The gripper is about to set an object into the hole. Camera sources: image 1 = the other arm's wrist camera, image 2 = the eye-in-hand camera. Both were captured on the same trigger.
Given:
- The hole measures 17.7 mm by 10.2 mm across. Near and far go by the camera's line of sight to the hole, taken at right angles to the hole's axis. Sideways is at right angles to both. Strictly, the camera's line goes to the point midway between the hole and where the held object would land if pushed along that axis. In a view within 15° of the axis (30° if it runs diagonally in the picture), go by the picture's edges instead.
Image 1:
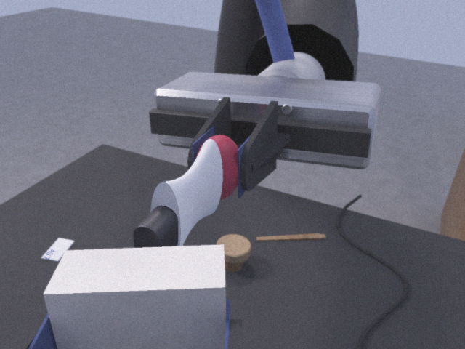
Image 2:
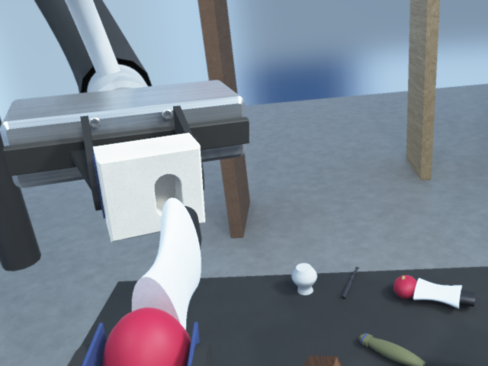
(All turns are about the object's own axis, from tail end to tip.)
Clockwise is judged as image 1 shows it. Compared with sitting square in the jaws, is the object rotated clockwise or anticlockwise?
clockwise

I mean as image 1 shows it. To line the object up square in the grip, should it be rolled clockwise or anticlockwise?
anticlockwise

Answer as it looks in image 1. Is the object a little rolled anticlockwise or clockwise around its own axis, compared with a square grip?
clockwise
